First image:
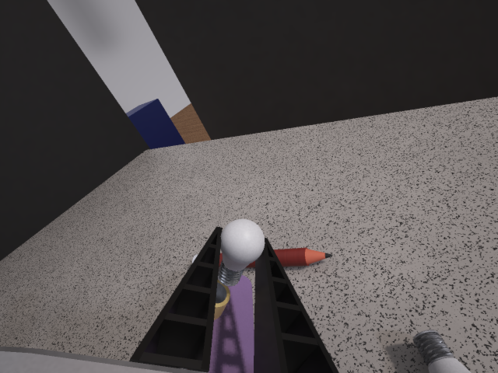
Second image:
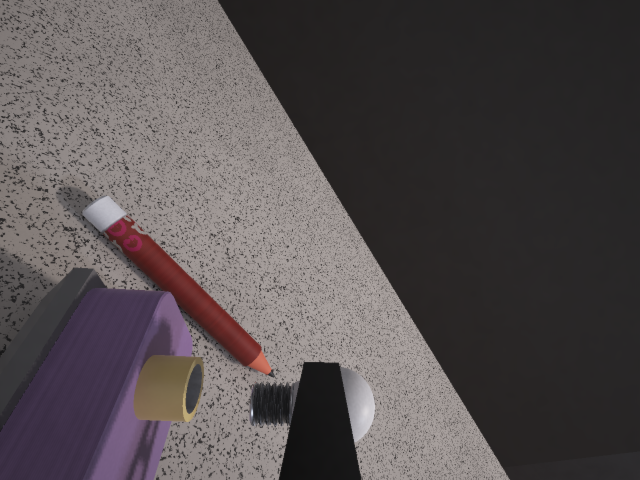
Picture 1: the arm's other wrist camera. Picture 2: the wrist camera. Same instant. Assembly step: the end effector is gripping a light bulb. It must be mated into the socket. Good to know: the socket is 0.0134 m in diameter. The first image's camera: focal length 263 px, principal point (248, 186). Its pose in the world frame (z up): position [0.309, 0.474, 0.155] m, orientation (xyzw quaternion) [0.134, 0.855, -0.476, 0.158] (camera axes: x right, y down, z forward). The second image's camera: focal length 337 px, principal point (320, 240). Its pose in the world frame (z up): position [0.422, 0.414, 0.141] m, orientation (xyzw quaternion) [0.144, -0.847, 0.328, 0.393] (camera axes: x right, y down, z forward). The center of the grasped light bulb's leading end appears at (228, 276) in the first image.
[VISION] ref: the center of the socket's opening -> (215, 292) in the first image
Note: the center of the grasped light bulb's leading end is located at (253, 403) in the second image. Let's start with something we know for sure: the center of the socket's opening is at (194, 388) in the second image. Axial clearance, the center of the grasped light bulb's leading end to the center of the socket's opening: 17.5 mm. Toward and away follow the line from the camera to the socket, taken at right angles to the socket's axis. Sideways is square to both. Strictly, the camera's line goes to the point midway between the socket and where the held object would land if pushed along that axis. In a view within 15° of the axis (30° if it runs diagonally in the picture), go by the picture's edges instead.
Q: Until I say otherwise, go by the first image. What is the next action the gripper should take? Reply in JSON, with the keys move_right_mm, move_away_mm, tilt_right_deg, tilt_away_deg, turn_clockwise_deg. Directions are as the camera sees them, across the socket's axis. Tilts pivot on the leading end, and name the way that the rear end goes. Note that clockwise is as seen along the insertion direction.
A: {"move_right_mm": -2.8, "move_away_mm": 2.0, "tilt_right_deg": 3, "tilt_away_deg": 0, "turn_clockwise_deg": 0}

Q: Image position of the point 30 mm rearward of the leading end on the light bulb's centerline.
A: (245, 233)

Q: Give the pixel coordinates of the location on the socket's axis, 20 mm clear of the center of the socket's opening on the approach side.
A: (226, 268)

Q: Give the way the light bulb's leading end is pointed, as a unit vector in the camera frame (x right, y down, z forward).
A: [-0.29, 0.82, 0.49]

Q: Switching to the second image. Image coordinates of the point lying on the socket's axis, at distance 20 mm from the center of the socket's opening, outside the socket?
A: (262, 391)

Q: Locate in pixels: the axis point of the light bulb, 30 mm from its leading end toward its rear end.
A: (356, 404)

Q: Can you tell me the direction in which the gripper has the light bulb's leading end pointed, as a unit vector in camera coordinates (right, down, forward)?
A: [-1.00, -0.01, 0.01]

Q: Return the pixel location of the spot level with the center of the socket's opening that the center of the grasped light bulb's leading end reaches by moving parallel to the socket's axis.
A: (193, 400)

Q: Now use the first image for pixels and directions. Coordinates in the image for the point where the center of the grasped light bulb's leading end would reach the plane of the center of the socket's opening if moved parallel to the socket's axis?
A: (218, 297)
